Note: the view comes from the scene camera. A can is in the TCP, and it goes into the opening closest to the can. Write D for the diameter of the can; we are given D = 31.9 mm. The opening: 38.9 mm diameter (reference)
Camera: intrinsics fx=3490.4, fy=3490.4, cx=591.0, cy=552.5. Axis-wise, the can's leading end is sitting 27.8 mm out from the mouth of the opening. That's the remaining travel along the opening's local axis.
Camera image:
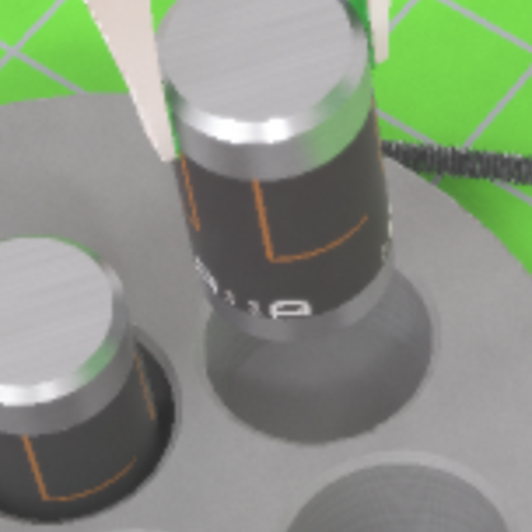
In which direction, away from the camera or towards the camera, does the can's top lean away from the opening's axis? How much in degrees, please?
0.3 degrees away
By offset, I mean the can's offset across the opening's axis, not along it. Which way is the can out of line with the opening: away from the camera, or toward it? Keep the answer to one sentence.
It is out of line toward the camera.
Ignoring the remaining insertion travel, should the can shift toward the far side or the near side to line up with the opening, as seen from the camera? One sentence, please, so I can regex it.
It should shift toward the far side.
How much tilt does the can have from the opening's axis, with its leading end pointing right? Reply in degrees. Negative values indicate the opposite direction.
0.1
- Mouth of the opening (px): [317, 337]
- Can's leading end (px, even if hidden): [297, 264]
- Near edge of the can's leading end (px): [309, 336]
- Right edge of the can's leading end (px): [382, 249]
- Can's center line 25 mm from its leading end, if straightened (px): [281, 176]
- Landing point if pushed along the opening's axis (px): [312, 353]
